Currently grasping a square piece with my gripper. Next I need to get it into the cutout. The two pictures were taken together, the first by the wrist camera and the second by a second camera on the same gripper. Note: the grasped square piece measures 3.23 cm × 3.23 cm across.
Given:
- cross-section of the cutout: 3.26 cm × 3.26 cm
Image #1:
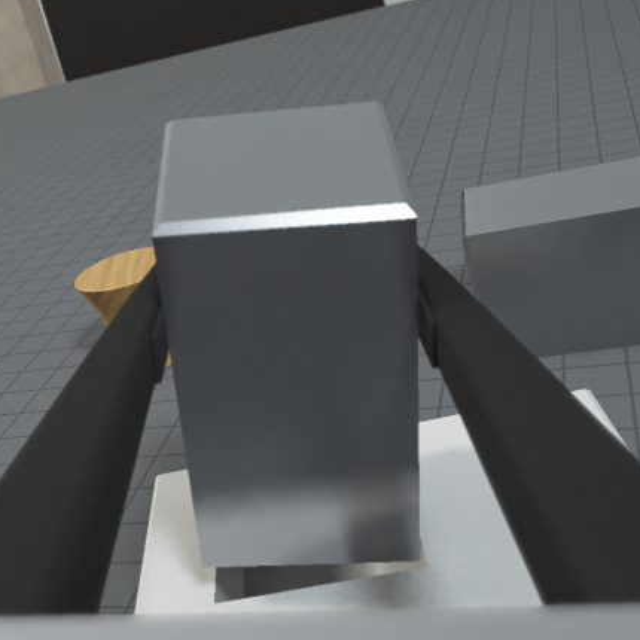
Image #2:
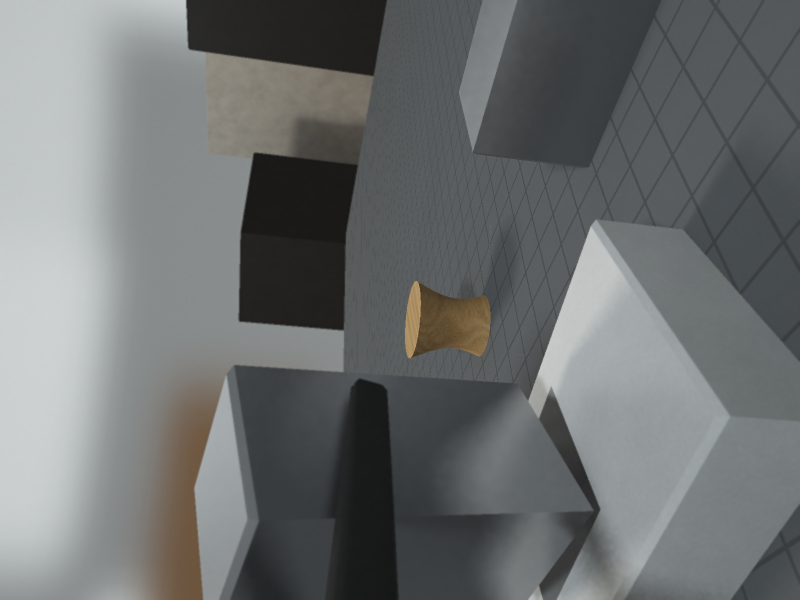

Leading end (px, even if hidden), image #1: (303, 490)
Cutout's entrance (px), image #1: (312, 521)
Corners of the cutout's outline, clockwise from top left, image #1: (220, 485), (397, 450), (427, 566), (214, 604)
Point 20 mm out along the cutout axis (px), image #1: (282, 416)
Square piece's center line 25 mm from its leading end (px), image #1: (293, 371)
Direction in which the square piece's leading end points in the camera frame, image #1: [0.14, 0.87, 0.48]
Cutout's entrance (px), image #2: (549, 497)
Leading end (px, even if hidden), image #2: (521, 496)
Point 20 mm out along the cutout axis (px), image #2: (455, 493)
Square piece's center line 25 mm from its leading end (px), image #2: (413, 497)
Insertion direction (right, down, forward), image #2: [0.98, 0.09, 0.15]
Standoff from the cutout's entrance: 5.9 mm
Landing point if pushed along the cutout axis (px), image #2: (549, 497)
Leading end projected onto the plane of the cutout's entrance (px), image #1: (312, 521)

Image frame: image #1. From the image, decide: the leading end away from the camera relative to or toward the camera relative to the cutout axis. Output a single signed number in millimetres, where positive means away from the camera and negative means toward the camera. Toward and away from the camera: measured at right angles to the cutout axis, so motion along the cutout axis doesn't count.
0.1

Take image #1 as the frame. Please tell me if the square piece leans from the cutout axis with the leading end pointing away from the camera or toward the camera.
Away

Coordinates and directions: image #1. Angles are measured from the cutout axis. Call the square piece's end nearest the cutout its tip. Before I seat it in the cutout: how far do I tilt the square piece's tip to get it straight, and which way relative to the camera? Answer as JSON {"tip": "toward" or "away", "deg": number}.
{"tip": "toward", "deg": 13.8}

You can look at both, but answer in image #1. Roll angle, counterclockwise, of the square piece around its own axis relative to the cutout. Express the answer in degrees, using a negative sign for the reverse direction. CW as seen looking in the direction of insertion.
-1.2

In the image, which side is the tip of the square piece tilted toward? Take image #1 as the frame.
Left

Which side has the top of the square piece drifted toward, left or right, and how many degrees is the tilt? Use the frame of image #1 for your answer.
Right, 8.2°

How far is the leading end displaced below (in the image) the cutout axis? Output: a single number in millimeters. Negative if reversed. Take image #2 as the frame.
-0.1

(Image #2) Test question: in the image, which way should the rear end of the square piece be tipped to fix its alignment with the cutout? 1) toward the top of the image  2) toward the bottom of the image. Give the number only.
1

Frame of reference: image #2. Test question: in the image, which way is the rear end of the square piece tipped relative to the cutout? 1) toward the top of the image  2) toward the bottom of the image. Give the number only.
2
